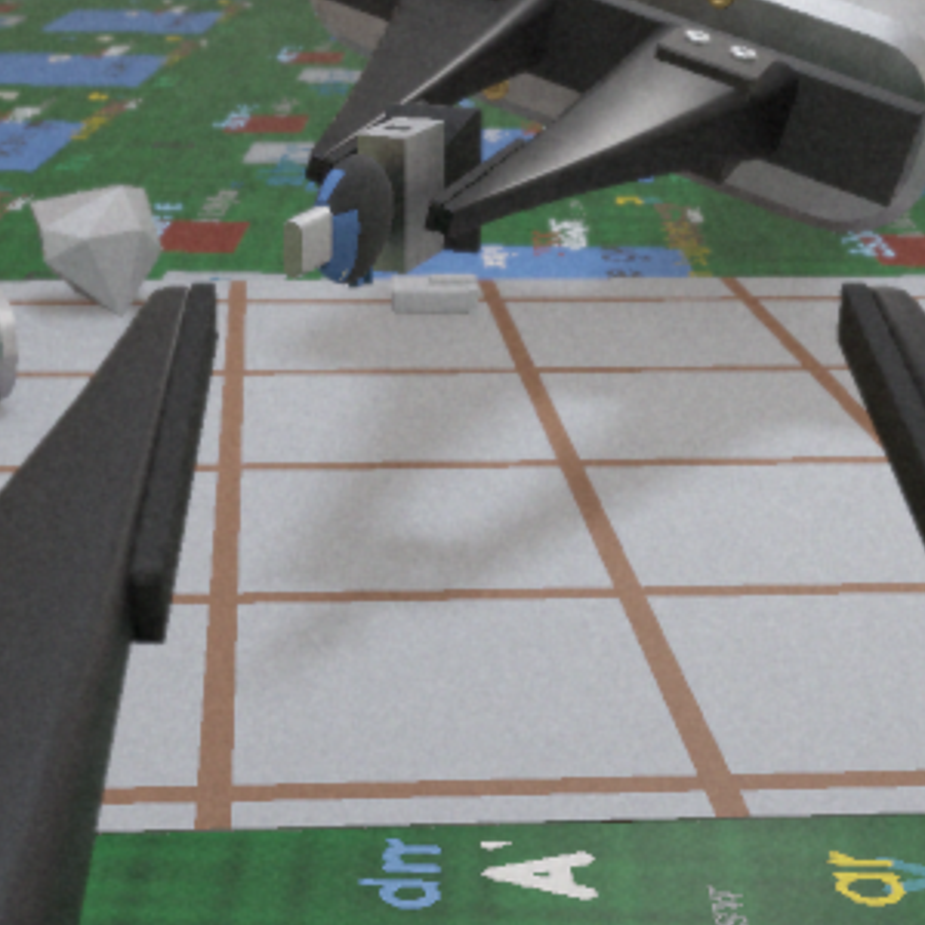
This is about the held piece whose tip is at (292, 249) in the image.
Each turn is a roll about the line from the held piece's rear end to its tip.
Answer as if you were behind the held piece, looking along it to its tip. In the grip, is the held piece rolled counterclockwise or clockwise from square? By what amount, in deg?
clockwise, 17°
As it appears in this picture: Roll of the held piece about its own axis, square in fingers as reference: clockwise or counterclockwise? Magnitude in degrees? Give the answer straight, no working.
counterclockwise, 17°
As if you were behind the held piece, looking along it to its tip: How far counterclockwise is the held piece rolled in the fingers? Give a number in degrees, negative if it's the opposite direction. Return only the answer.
-17
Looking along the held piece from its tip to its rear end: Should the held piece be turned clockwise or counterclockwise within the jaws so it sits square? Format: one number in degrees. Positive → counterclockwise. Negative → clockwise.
-17
